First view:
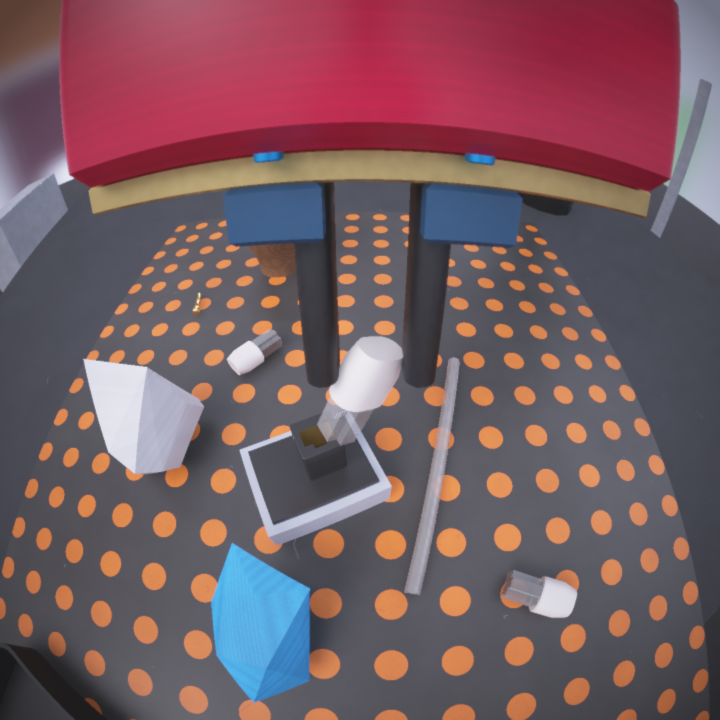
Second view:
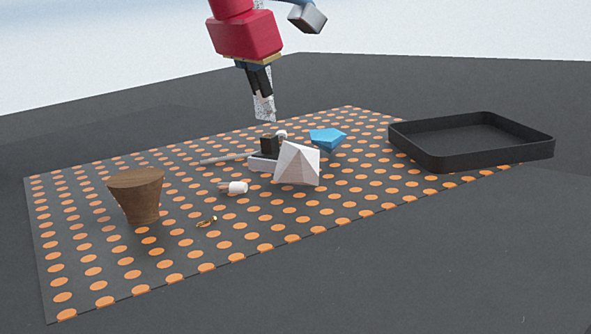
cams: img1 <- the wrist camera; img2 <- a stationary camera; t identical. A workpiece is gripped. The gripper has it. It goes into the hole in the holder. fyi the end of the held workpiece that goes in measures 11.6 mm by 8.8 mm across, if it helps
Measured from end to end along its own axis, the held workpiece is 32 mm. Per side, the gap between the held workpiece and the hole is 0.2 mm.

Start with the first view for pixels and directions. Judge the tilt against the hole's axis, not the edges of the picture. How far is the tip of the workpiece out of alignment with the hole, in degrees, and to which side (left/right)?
24 degrees, left
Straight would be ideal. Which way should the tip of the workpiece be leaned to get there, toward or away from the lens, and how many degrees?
Away from the lens, 7°
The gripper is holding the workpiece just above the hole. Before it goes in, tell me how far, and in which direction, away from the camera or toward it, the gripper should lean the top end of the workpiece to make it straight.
7 degrees, toward the camera
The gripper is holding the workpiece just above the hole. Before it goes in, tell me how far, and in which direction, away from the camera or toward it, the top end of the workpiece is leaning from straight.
7 degrees, away from the camera
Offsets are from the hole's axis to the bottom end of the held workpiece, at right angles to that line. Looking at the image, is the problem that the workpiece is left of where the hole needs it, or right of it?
It's right of it.
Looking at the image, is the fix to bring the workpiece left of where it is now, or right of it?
The fix is to bring it left.
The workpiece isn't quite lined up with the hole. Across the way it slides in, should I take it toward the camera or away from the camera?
away
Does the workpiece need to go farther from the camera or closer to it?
Farther from the camera, by 14 mm.
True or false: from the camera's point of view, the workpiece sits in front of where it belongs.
True
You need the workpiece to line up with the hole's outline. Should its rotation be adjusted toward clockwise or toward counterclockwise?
It should be adjusted toward clockwise.
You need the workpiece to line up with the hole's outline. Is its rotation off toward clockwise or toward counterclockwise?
It's off toward counterclockwise.
